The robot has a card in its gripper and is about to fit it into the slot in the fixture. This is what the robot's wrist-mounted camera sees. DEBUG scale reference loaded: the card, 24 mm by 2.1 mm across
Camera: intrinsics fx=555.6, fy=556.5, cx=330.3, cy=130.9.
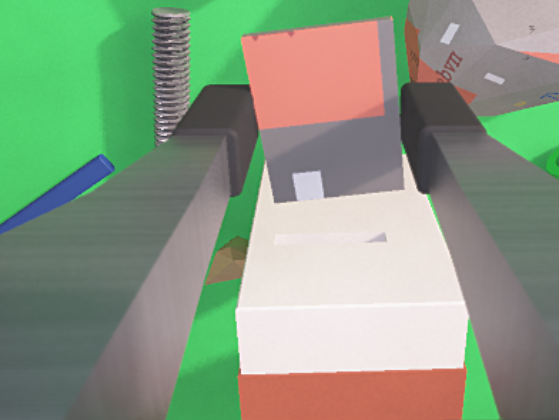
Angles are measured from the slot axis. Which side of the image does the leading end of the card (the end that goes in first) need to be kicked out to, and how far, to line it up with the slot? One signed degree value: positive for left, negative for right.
6.3°
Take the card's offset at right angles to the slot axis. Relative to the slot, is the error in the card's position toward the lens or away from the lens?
Toward the lens
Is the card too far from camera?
No
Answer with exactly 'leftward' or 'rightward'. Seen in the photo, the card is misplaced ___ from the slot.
rightward
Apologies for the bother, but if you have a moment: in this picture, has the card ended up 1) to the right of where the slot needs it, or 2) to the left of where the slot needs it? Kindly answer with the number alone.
1
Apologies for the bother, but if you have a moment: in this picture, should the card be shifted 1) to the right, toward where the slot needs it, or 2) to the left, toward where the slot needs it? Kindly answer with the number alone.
2
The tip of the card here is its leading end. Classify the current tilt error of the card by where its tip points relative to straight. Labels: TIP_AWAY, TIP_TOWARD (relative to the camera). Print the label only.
TIP_AWAY
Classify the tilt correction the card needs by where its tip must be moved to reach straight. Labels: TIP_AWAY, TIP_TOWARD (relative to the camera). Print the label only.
TIP_TOWARD
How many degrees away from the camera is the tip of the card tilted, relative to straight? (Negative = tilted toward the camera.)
6.1°
